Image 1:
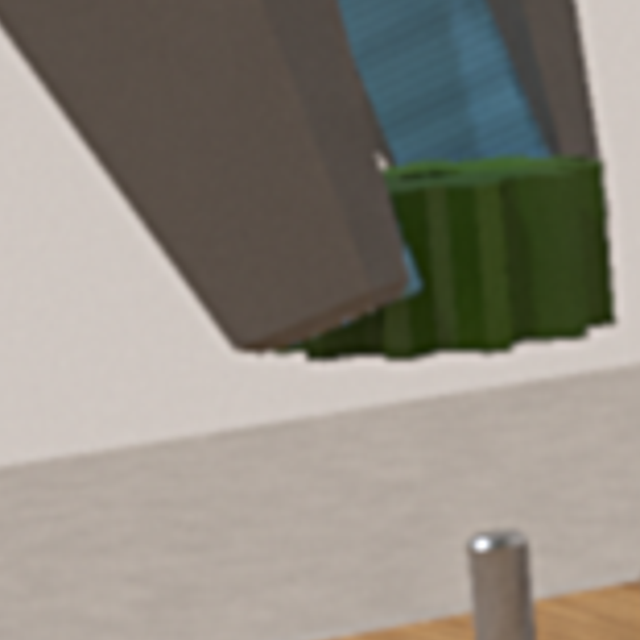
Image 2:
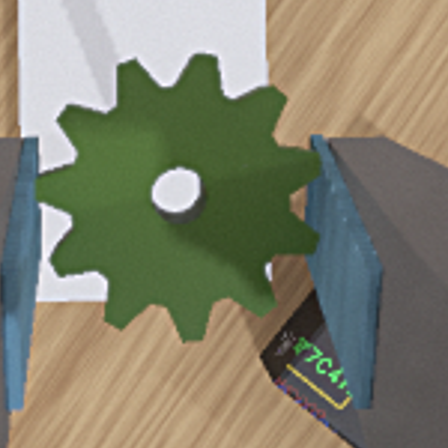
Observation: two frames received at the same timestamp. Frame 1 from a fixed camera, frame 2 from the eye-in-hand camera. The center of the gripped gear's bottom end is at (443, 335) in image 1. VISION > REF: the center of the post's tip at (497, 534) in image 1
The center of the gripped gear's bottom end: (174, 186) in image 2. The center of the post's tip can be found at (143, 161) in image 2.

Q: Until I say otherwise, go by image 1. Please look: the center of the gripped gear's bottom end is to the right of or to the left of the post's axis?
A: left
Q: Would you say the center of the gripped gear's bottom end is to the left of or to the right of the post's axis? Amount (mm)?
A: 3.5 mm left
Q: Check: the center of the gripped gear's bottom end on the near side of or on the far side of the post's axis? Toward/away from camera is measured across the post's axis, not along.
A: near side
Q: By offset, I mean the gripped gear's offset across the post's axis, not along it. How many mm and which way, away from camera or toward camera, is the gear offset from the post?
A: 2.1 mm toward the camera.
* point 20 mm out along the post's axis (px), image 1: (479, 330)
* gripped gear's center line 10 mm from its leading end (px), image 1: (435, 232)
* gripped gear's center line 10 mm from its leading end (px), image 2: (177, 192)
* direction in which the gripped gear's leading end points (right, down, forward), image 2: [0.01, -0.01, 1.00]
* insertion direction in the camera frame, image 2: [0.00, -0.01, 1.00]
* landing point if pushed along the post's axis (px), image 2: (168, 176)
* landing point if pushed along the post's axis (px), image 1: (461, 541)
